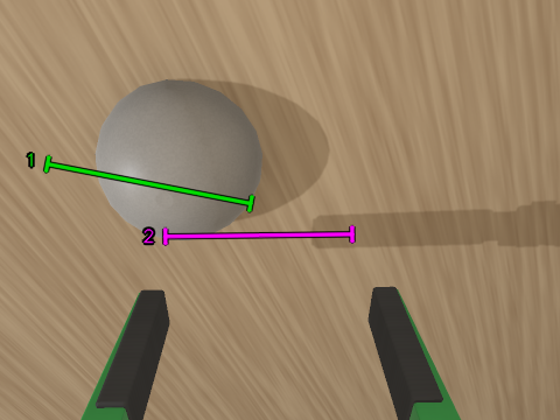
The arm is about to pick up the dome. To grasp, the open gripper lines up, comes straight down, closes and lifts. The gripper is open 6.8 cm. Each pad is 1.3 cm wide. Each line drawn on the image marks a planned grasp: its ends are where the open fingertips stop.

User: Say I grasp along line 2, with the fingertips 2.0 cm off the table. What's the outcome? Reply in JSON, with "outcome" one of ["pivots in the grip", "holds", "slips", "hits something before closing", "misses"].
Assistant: {"outcome": "hits something before closing"}
